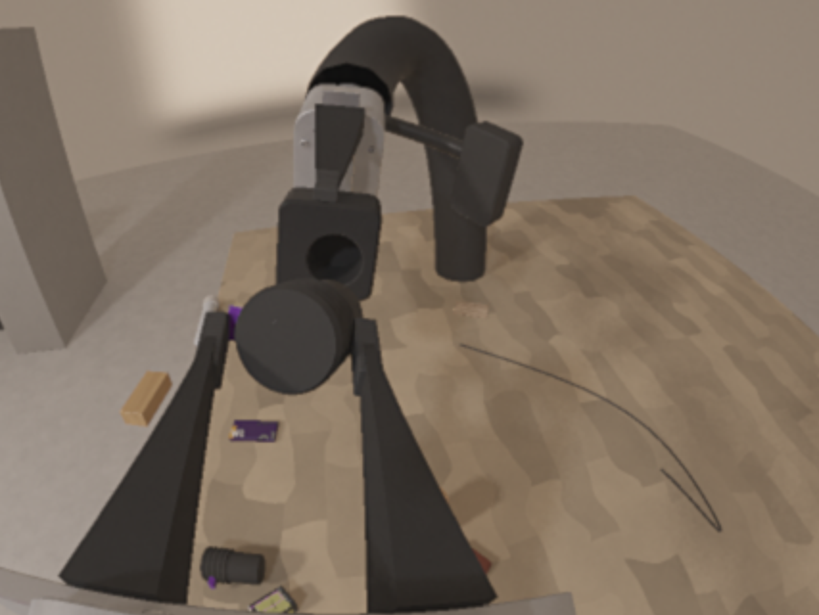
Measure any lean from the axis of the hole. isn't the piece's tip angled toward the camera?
no
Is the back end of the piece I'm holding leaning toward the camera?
Yes.
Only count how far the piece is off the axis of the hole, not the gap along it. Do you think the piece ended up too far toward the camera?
Yes
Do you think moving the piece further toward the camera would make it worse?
Yes
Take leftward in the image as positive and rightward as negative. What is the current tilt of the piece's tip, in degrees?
-13°
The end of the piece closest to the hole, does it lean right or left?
It leans right.
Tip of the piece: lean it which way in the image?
Left
